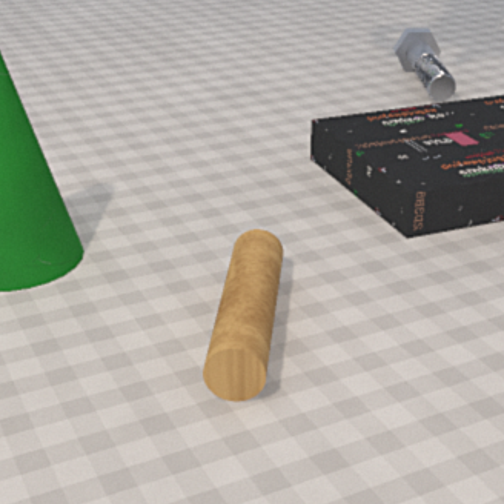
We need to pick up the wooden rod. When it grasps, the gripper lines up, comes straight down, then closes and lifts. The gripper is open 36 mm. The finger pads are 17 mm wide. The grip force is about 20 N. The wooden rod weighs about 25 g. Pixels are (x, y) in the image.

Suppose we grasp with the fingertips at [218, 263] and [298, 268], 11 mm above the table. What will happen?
It's held firmly, and lifts cleanly.
